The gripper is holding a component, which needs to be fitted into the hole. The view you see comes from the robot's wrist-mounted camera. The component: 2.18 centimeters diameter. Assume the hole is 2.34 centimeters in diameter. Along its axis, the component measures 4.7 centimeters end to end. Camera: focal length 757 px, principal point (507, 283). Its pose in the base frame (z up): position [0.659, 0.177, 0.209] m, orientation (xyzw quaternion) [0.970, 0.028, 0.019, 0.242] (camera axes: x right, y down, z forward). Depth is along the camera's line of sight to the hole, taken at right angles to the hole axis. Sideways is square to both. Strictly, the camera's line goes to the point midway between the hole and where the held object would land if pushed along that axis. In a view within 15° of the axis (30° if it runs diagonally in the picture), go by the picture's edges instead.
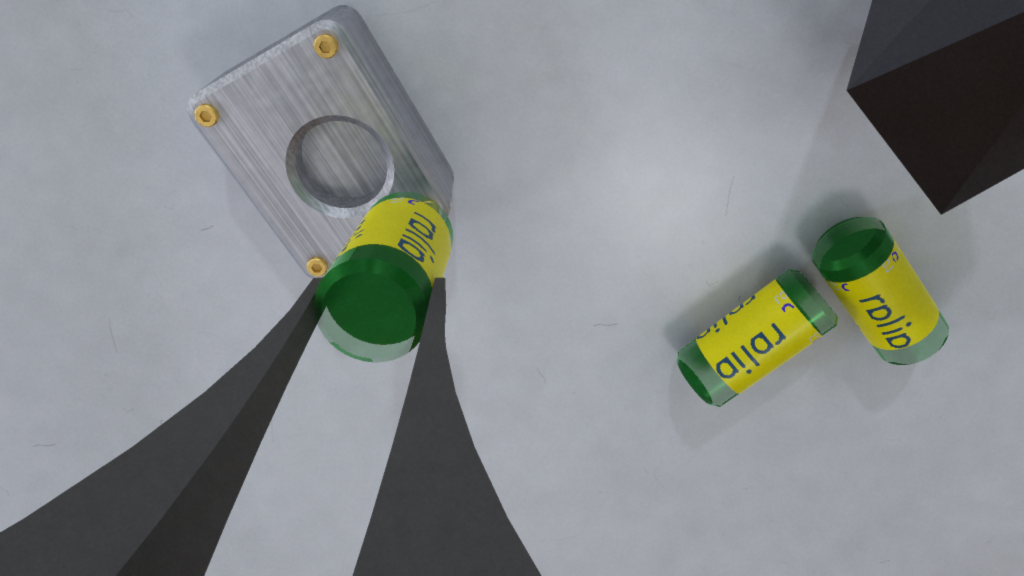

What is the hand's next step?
Tilt the component's tail end 5° to the right and 3° further from the camera, pivoting on its leading end. Move the component 21.1 mm to the left and 3.2 mm nearer to the camera. Then push it straight in.

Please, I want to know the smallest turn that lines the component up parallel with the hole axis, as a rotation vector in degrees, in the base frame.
[4, 4, 0]

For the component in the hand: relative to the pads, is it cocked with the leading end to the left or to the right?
right

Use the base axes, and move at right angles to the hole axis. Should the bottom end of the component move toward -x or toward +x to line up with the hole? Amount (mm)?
19.0 mm -x

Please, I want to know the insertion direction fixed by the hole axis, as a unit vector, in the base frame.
[0.00, 0.00, -1.00]

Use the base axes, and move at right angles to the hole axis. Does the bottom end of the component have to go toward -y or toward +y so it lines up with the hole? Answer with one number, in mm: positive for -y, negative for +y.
-9.9

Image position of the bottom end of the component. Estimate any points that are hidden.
(409, 232)

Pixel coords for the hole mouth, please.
(340, 168)

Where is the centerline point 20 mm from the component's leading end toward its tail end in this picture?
(394, 263)

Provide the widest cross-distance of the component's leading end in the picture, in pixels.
74

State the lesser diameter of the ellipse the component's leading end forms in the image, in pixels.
67

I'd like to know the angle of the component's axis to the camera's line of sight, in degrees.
22

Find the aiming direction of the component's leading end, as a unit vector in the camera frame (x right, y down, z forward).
[0.04, -0.40, 0.92]

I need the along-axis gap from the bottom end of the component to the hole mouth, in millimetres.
15.5

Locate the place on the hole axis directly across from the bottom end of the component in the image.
(328, 190)

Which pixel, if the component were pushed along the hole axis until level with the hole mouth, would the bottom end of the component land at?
(414, 208)
